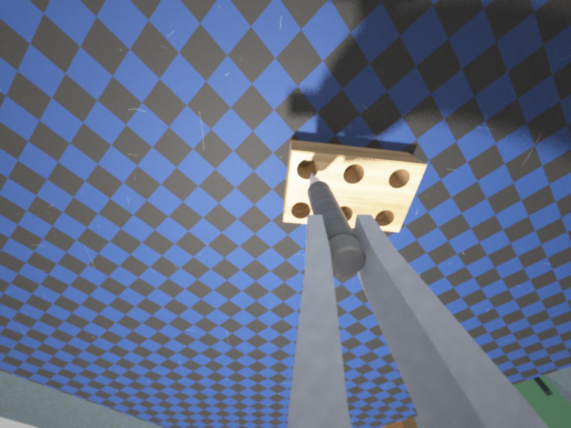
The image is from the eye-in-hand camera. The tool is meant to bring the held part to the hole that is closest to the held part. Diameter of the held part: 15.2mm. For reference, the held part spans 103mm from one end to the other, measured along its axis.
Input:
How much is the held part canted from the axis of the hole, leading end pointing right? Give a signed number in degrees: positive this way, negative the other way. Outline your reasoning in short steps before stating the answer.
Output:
Leading end at (311, 173)
50 mm back along its center line: (323, 202)
If it were straight, that would be at (319, 203)
The difference has a component of 3.5 px right
At about 1.72 px/mm, that's 3.5 / 1.72 = 2.0 mm
Its back end leans asin(2.0 / 50) = 2° that way, so its leading end points left
So: -2
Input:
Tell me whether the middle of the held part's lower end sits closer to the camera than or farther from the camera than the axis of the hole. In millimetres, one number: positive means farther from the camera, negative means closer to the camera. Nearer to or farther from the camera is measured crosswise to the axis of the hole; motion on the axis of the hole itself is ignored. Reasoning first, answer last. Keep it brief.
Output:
Leading end at (311, 173), hole at (307, 169)
Gap along the axis ≈ 3.4 mm
Pushed straight in, it lands at (310, 172)
Its miss has a component of 3.5 px farther from the camera
Scale that way ≈ 1.21 px/mm
Offset = 3.5 / 1.21 = 2.9 mm
So: +2.9
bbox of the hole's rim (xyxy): [296, 159, 318, 179]
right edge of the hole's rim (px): (317, 166)
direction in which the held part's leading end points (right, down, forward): [-0.04, -0.49, 0.87]
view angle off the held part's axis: 21°
